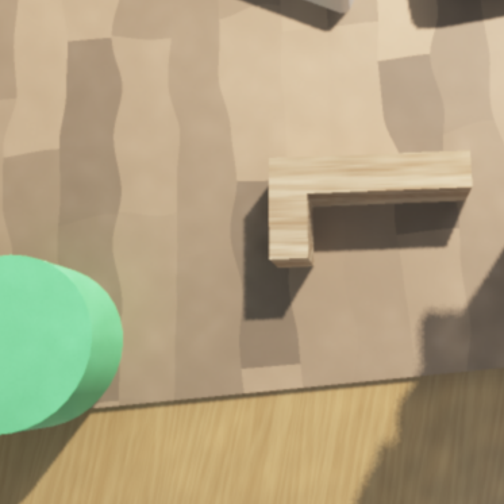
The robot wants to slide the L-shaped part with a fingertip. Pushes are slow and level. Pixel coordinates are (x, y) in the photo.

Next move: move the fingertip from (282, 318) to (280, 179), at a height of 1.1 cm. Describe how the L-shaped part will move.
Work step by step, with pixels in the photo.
In the photo, it goes mostly up.
The center of mass is at (351, 192).
The push's line passes left of the center of mass.
Pushing up, left of the center of mass, turns it clockwise.
Answer: It slides, and turns clockwise by about 35° (seen from above).
